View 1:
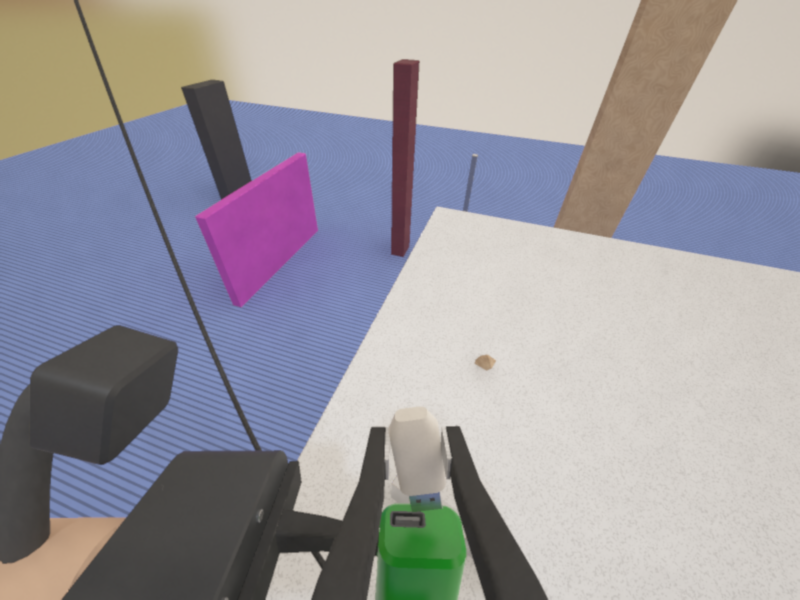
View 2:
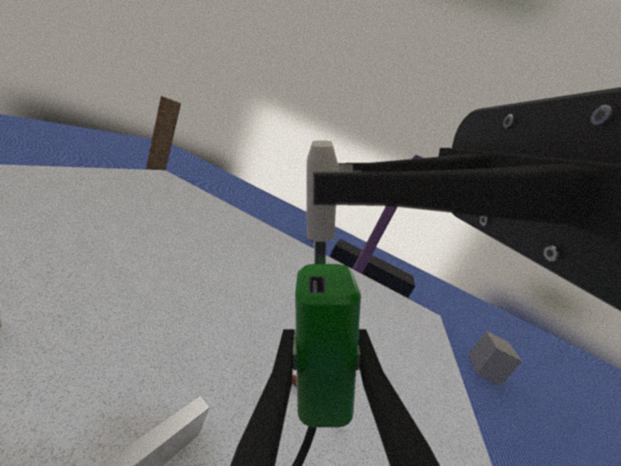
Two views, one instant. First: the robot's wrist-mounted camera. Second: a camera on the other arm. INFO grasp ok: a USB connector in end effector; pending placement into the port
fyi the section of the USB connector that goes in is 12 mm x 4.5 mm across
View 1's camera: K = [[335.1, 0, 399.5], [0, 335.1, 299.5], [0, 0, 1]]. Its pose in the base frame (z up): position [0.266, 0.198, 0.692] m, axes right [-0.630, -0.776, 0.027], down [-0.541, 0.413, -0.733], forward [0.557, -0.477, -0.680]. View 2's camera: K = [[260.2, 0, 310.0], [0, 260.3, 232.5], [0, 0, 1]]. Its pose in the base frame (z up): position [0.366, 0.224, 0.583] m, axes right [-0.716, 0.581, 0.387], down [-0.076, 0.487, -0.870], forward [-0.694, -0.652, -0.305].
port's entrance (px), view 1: [407, 519]
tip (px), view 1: [426, 505]
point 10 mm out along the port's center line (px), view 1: [409, 501]
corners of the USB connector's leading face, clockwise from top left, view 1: [411, 502], [441, 498], [442, 509], [411, 512]
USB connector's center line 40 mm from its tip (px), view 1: [412, 423]
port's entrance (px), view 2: [317, 284]
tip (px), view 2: [319, 256]
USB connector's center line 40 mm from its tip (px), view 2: [321, 156]
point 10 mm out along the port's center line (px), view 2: [317, 260]
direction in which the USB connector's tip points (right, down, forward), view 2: [0.00, 0.87, 0.49]
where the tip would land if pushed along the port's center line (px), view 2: [319, 276]
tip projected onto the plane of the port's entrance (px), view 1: [424, 522]
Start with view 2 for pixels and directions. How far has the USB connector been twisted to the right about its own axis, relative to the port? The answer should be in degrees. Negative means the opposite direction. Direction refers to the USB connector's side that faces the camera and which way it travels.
0
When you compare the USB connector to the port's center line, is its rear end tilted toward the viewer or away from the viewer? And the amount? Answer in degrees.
toward, 12°
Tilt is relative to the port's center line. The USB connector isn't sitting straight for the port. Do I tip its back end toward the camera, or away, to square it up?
Away
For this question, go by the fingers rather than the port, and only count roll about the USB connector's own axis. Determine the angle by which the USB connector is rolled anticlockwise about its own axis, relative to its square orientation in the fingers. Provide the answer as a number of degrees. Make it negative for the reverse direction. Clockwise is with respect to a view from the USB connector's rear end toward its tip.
0
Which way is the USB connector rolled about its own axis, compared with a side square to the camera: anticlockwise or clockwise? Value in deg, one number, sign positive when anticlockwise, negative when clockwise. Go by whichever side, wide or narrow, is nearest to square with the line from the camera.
3
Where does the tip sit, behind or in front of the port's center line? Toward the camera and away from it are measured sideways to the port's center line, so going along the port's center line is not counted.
behind
